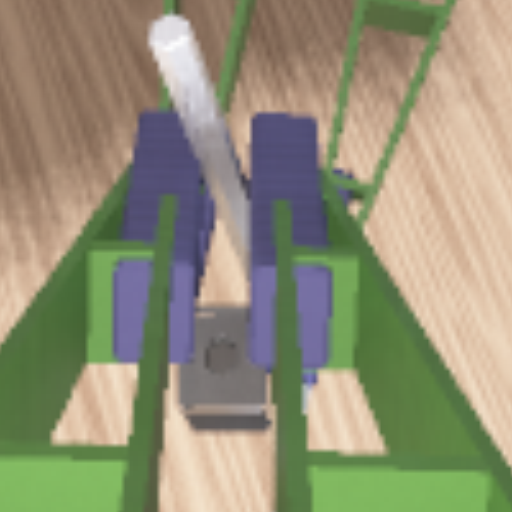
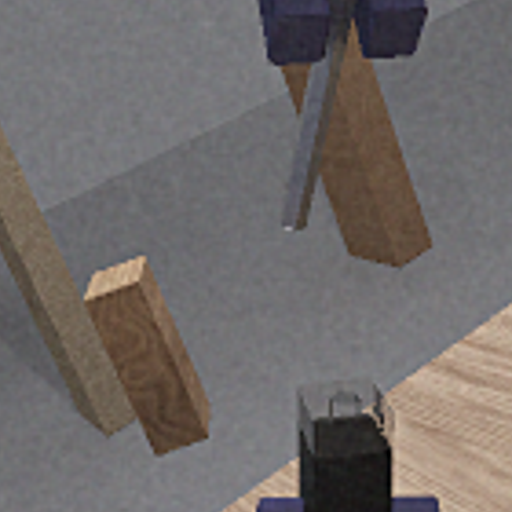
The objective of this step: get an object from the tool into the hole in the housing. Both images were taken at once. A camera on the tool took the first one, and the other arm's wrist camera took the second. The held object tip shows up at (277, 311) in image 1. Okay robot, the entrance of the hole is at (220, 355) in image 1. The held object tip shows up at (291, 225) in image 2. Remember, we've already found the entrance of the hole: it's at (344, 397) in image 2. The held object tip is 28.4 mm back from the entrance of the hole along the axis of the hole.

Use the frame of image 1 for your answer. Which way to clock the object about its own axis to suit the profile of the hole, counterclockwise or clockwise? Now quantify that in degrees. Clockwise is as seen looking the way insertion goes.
Hard to tell from this view: probably between 15° clockwise and 22° counterclockwise. I'd look again from closer, or from another side.

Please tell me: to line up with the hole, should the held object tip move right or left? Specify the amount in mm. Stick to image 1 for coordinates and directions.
8.5 mm left

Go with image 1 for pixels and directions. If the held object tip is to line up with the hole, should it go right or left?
left

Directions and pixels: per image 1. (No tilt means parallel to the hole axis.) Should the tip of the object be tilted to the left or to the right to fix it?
The tip should be tilted to the left.

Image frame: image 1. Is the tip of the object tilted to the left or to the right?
The tip is tilted to the right.

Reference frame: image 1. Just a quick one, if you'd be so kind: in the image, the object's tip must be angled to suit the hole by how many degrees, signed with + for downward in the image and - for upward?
-14°

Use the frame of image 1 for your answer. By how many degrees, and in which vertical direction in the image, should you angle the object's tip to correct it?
14° up
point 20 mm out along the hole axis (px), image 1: (213, 331)
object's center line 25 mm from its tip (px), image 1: (240, 216)
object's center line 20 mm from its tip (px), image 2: (319, 98)
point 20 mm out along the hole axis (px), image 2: (346, 274)
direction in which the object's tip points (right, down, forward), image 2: [-0.21, 0.88, 0.42]
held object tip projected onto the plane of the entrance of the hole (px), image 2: (292, 405)
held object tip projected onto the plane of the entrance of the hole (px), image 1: (280, 347)

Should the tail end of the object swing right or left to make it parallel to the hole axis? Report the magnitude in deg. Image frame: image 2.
11° left
